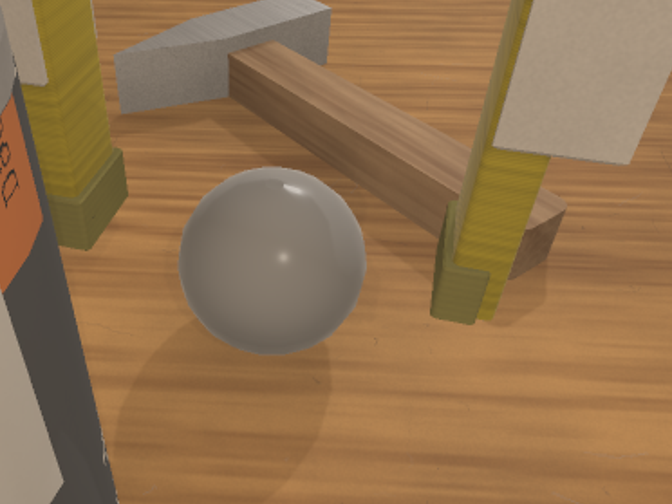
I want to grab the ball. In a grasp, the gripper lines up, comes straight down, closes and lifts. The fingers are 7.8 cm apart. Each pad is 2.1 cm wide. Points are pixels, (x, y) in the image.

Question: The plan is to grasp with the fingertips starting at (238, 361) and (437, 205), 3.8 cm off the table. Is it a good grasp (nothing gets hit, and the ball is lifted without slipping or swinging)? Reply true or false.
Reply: false
